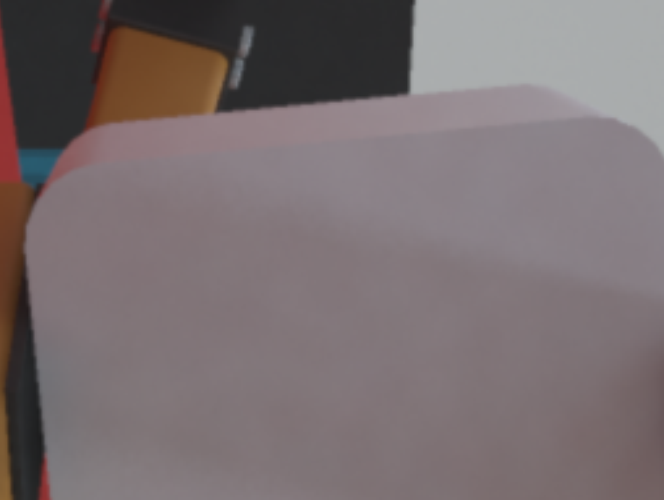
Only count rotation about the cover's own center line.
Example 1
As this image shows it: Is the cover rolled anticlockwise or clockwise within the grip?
anticlockwise
